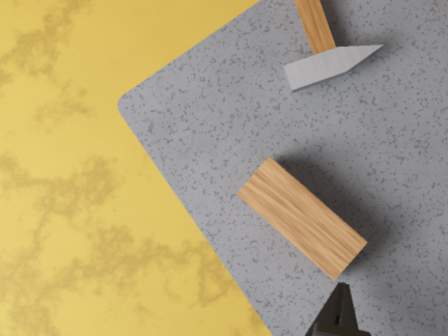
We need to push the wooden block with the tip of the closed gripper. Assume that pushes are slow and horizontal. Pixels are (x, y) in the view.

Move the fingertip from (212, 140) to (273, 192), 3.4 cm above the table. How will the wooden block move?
It slides along with almost no turn.
